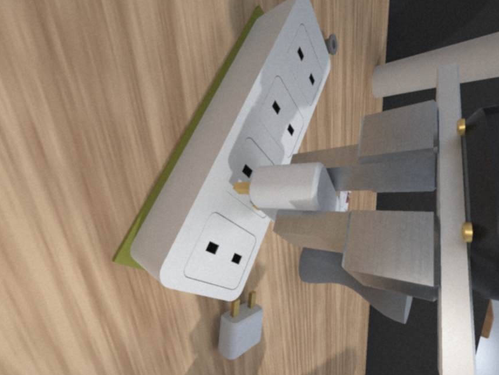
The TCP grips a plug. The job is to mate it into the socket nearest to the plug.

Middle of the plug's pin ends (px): [246, 197]
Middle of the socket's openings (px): [257, 180]
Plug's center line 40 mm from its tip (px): [313, 200]
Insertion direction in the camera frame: [-0.71, -0.12, 0.70]
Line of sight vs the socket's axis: 49°
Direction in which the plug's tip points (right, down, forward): [-0.80, -0.04, 0.59]
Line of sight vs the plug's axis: 55°
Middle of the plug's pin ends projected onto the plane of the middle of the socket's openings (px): [242, 196]
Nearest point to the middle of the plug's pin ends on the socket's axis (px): [261, 180]

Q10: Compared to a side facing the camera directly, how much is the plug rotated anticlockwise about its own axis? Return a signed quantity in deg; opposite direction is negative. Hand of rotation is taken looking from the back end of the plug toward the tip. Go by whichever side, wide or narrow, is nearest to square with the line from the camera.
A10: -26

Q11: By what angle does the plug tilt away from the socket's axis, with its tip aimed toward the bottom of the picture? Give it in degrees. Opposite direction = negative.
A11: 4

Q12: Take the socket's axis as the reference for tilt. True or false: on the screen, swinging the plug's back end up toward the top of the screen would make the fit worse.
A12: True

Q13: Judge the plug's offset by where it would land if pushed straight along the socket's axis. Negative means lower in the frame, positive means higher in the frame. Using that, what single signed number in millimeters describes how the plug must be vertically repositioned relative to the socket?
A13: +11.0 mm

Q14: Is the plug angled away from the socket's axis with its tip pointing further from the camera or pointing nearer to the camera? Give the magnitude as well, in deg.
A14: Nearer, 8°

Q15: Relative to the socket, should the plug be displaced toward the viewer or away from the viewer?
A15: Away from the viewer
